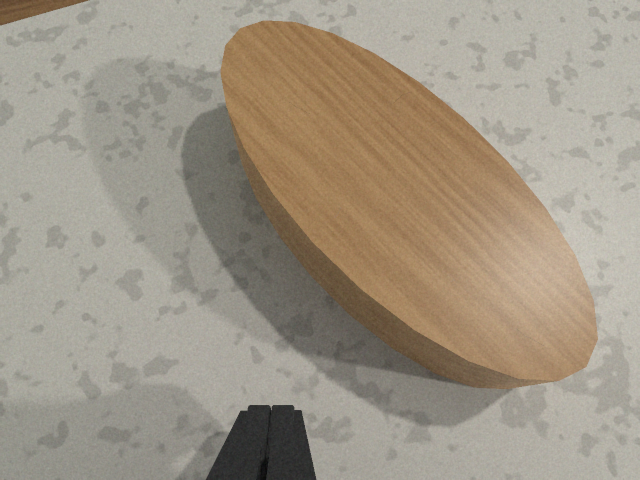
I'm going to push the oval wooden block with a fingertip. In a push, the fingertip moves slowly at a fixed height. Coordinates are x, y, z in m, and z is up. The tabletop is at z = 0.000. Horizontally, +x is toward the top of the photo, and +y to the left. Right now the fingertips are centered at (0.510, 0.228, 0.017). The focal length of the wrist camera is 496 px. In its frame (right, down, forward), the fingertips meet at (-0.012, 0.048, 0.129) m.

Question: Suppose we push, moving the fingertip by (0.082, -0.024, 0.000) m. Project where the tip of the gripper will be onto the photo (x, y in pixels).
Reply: (356, 148)

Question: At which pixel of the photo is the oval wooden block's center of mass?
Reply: (383, 202)

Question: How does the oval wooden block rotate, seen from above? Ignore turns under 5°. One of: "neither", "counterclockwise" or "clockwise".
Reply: clockwise

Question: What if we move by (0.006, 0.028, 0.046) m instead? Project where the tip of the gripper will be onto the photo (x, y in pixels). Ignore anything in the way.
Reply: (94, 390)
